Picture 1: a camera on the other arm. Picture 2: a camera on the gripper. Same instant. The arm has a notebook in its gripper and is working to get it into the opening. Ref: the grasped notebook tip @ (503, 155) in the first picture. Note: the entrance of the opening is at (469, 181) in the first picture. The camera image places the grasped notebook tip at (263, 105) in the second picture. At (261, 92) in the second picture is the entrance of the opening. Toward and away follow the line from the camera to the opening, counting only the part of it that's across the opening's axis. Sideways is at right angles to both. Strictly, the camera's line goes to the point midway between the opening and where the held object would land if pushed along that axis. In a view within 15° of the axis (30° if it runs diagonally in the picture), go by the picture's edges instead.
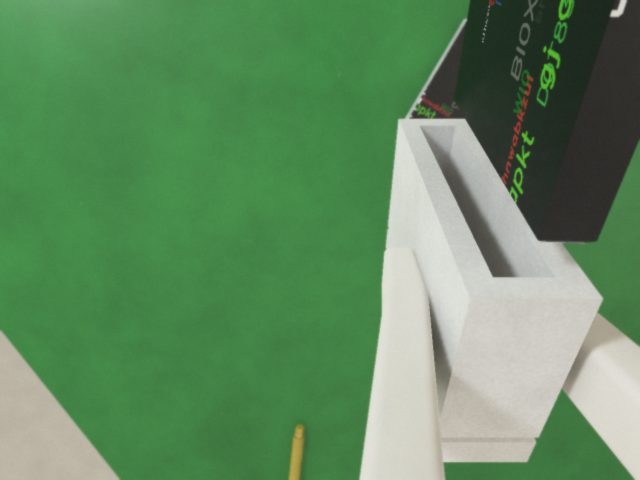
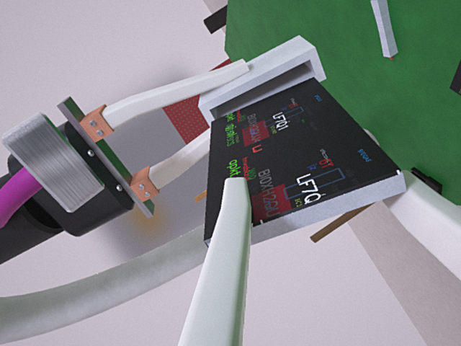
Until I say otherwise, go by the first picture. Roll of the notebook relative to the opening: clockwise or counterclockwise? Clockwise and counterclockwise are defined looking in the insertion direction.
Clockwise
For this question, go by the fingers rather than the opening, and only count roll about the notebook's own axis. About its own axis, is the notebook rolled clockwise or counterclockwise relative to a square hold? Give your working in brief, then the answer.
Across its tip, its midline runs from (487, 154) to (520, 155)
Square in the fingers, that would run from (486, 152) to (521, 158)
So it's rolled about 23° counterclockwise
So: Counterclockwise
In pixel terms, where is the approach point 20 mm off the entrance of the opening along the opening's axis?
(486, 99)
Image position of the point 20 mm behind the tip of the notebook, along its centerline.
(525, 65)
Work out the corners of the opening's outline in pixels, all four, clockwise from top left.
(419, 125), (455, 125), (555, 277), (492, 277)
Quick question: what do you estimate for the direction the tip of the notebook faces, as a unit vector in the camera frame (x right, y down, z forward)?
[0.00, 0.82, 0.57]
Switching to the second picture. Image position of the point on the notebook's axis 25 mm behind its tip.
(268, 119)
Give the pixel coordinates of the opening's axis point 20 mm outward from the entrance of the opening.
(264, 102)
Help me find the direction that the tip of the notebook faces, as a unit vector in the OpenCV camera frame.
[-0.03, -0.51, 0.86]
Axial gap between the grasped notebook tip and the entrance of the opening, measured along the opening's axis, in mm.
7.7 mm
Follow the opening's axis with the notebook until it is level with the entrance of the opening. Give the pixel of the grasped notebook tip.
(262, 101)
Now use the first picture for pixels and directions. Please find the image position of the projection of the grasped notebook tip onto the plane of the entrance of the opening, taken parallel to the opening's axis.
(496, 184)
